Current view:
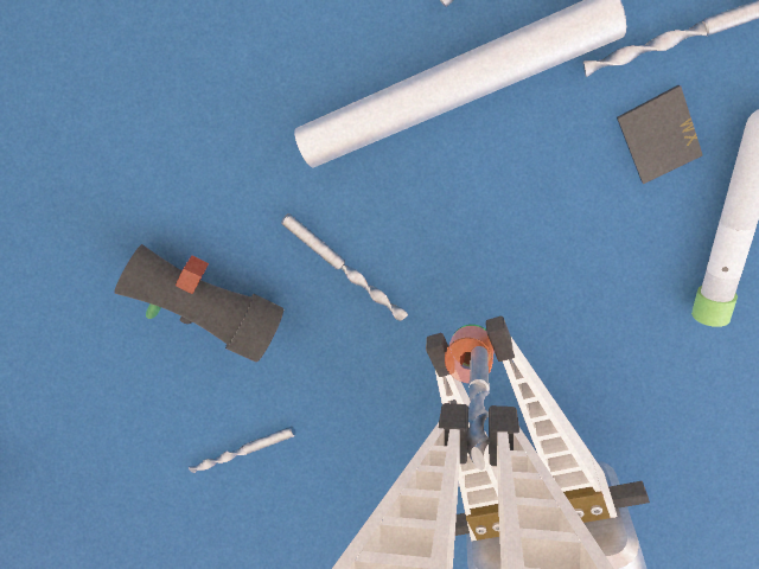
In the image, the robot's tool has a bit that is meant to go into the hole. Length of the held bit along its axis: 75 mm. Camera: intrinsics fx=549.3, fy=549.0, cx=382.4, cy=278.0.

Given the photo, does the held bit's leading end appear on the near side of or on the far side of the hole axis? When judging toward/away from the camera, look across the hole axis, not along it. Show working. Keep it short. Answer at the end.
Leading end at (479, 353), hole at (468, 360)
Gap along the axis ≈ 2.6 mm
Pushed straight in, it lands at (479, 351)
Its miss has a component of 11.7 px to the near side
Scale that way ≈ 2.64 px/mm
Offset = 11.7 / 2.64 = 4.4 mm
Final answer: Near side
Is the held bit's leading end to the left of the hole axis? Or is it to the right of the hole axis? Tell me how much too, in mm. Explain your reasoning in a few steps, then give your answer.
Leading end at (479, 353), hole at (468, 360)
Gap along the axis ≈ 2.6 mm
Pushed straight in, it lands at (479, 351)
Its miss has a component of 9.1 px right
Scale that way ≈ 2.79 px/mm
Offset = 9.1 / 2.79 = 3.3 mm
Final answer: 3.3 mm right
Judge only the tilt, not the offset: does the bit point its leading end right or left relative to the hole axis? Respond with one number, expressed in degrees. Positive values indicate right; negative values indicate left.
-4
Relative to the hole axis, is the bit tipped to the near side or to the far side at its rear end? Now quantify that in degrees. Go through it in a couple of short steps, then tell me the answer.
If it were straight, the bit would be seen about 16° from end-on
It's seen about 18° from end-on
Its rear end leans 18 - 16 = 2° to the far side, so its leading end points to the near side
Final answer: 2° to the far side
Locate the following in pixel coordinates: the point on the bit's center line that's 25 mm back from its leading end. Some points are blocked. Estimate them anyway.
(479, 378)
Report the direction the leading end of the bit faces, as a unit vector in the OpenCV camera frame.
[0.17, -0.19, 0.97]
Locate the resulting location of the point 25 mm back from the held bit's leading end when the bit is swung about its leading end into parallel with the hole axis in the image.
(474, 374)
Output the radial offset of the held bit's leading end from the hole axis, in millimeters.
5.5
